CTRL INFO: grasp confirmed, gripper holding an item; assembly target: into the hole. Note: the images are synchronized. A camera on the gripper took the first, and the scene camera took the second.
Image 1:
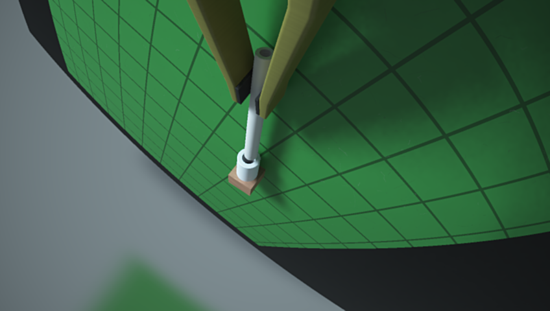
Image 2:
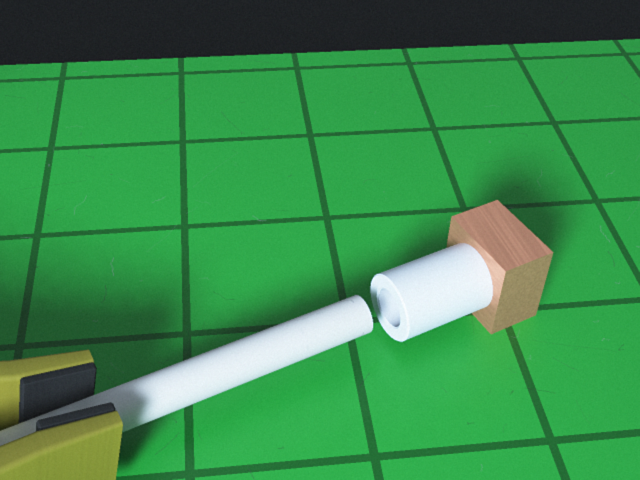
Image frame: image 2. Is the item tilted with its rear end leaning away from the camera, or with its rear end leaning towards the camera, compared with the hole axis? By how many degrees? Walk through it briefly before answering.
If it were straight, the item would be seen about 67° from end-on
It's seen about 67° from end-on
Its rear end leans 67 - 67 = 0°
Final answer: 0°
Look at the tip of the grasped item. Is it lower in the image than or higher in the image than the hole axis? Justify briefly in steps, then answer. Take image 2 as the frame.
Leading end at (362, 313), hole at (388, 308)
Gap along the axis ≈ 7.2 mm
Pushed straight in, it lands at (385, 304)
Its miss has a component of 4.2 px up in the image
Scale that way ≈ 3.78 px/mm
Offset = 4.2 / 3.78 = 1.1 mm
Final answer: Higher
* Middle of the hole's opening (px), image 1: (248, 157)
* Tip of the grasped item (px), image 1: (250, 154)
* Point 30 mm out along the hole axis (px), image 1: (251, 138)
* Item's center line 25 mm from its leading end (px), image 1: (253, 137)
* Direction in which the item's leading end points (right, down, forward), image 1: [-0.13, 0.50, 0.86]
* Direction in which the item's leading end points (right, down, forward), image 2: [0.88, -0.31, 0.37]
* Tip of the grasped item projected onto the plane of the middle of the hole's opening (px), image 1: (250, 158)
